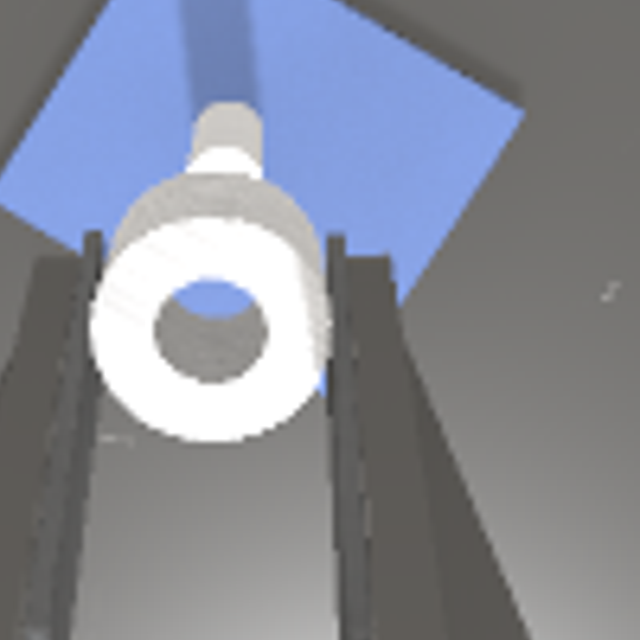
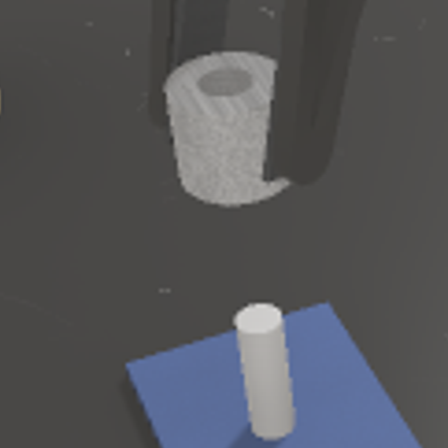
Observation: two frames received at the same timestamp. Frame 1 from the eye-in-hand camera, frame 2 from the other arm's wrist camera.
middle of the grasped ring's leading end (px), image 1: [215, 270]
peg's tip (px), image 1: [224, 186]
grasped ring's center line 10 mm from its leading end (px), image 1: [212, 311]
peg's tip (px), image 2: [258, 318]
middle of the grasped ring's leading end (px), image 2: [238, 173]
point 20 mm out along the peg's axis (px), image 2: [243, 210]
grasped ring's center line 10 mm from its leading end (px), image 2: [229, 110]
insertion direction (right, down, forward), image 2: [0.00, 0.76, 0.65]
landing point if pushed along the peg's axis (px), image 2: [258, 318]
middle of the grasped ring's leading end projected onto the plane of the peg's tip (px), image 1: [224, 186]
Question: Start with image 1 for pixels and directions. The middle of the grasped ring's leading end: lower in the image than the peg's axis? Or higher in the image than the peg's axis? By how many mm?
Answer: 0.0 mm
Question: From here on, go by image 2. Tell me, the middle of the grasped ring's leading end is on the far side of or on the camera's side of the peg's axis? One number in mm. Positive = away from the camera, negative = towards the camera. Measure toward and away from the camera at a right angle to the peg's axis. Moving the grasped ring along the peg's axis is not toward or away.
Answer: 0.0
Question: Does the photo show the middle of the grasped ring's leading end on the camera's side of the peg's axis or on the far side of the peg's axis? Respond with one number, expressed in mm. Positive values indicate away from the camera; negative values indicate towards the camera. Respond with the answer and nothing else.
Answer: 0.0
